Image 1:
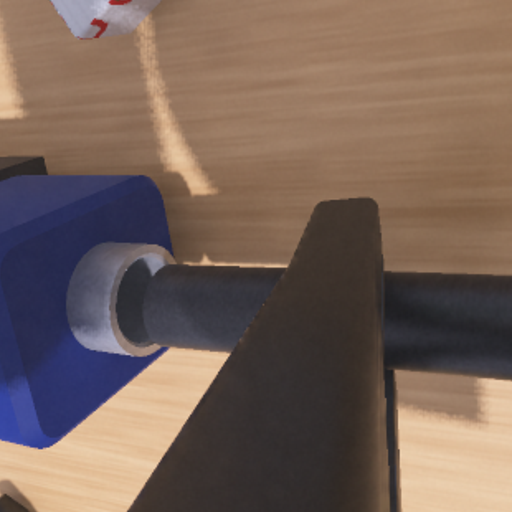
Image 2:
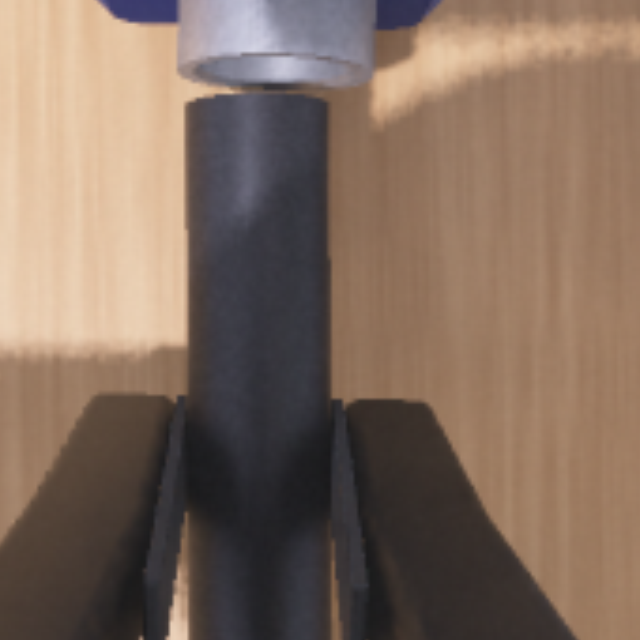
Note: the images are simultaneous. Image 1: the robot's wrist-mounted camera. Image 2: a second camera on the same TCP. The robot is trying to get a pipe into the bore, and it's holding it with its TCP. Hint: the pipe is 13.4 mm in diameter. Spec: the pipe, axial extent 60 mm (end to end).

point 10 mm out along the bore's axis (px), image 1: (199, 304)

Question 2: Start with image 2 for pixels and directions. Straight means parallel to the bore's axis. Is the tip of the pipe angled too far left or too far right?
Too far left

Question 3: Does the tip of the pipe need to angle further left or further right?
Further right
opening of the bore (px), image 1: (148, 299)
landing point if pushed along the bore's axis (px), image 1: (157, 303)
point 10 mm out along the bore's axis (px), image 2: (273, 183)
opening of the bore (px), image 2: (275, 74)
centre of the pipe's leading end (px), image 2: (257, 105)
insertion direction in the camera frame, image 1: [-0.91, -0.01, 0.41]
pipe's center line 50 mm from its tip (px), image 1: (477, 325)
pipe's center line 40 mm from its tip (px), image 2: (259, 536)
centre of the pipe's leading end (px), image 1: (170, 305)
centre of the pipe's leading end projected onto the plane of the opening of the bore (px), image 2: (257, 77)

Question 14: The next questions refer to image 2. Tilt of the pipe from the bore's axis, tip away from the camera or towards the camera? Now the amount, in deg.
towards, 0.1°

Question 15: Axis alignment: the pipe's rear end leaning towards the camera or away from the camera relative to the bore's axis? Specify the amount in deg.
away, 0.1°

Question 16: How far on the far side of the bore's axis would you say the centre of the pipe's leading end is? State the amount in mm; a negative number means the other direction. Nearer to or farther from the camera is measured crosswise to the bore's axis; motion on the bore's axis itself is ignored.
+1.8

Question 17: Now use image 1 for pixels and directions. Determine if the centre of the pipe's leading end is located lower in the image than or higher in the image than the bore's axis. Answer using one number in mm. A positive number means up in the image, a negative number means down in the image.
-0.5
